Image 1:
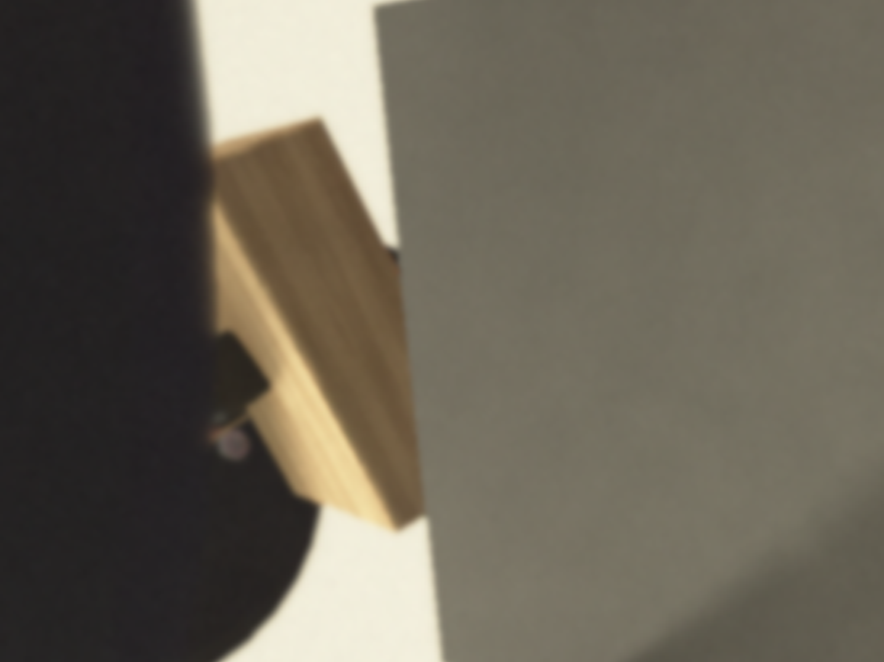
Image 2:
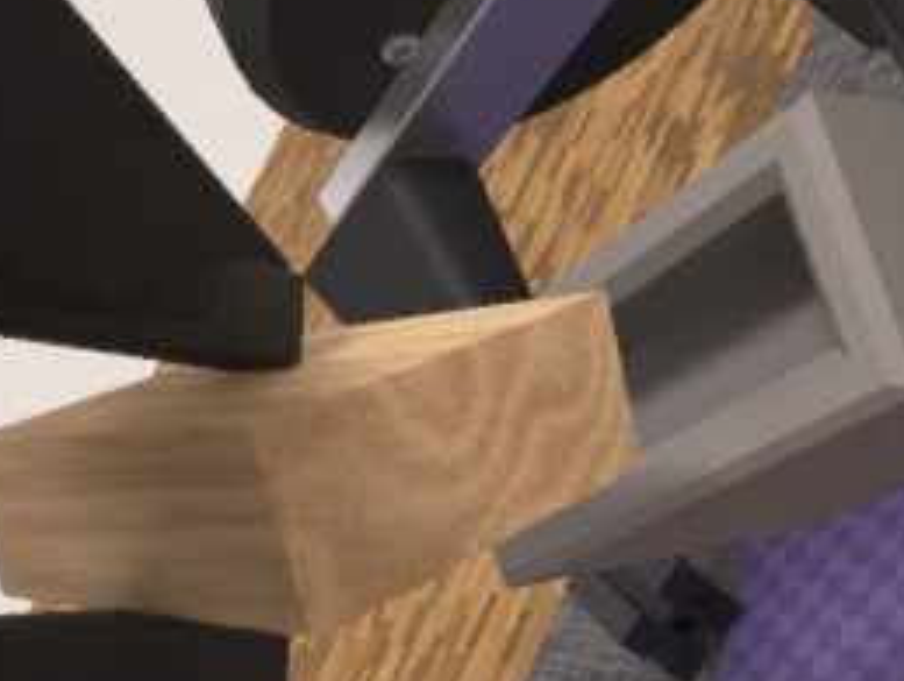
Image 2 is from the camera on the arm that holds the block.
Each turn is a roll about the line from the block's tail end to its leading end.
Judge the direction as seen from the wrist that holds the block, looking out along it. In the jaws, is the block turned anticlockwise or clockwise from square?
anticlockwise

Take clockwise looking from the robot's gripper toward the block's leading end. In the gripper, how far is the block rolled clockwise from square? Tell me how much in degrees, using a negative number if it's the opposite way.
-2
